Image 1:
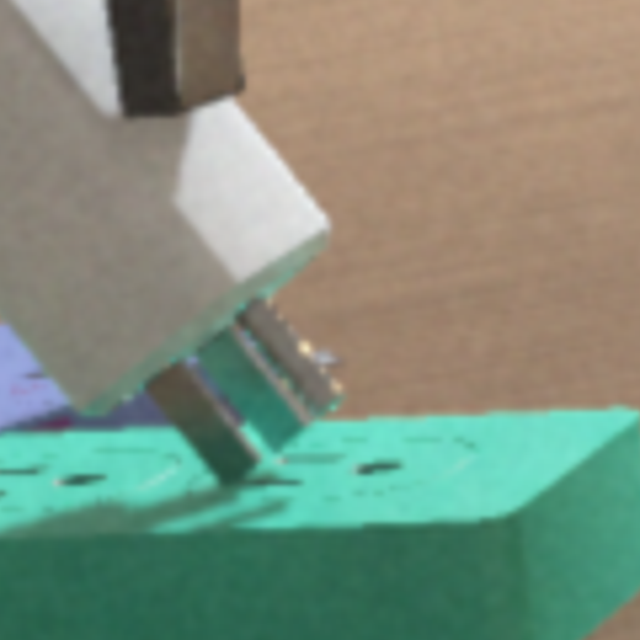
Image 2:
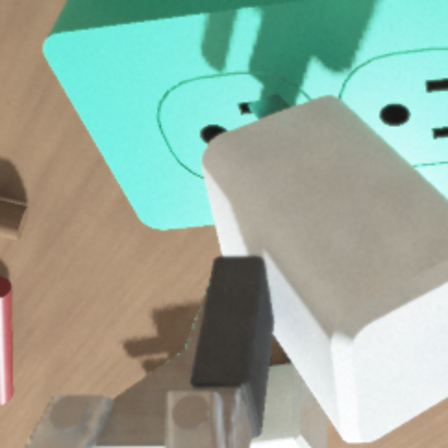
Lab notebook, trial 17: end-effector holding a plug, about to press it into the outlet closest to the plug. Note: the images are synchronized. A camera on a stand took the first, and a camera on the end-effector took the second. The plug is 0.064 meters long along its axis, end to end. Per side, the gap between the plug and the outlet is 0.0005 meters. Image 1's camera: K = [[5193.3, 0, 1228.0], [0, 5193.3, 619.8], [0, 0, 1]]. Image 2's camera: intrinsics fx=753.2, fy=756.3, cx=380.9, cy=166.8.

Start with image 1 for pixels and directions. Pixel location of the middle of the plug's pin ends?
[298, 435]
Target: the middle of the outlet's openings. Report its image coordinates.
[331, 469]
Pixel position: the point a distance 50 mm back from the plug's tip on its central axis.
[30, 99]
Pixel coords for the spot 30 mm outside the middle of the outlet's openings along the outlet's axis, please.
[299, 221]
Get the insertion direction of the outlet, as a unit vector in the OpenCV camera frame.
[0.08, 0.97, 0.25]
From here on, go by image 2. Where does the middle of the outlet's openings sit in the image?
[242, 132]
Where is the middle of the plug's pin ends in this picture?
[244, 135]
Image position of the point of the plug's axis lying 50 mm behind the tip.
[377, 295]
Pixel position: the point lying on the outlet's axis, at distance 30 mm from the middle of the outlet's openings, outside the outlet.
[221, 246]
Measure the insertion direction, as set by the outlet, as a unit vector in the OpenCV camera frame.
[0.00, -0.71, 0.70]
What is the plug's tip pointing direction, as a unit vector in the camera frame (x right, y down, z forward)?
[-0.54, -0.53, 0.66]
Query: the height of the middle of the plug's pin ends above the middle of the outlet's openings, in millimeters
5 mm
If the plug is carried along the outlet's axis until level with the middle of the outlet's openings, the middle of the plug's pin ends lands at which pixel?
[247, 118]
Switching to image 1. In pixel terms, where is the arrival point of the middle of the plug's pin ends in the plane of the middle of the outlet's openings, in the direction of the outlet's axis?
[304, 477]
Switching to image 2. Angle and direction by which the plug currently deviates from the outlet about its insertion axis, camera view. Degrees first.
8.7° clockwise
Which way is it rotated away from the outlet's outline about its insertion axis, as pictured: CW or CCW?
CW
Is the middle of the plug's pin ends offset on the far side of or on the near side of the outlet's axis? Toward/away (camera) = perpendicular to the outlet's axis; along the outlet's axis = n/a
near side
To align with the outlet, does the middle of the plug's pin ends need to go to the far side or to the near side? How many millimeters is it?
far side, 4 mm
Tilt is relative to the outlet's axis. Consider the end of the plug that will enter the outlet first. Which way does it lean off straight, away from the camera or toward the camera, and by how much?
Away from the camera, 15.8°
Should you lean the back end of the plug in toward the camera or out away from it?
away
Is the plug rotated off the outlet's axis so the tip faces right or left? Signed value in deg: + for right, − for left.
-29.6
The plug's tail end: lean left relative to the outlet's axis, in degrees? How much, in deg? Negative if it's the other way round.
-29.6
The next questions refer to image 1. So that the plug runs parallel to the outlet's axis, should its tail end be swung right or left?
right
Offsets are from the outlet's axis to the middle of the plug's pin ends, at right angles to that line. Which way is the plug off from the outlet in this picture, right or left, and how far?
Left, 3 mm
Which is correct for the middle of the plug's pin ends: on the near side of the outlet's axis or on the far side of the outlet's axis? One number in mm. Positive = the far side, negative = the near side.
-3
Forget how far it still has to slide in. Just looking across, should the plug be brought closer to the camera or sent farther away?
farther away
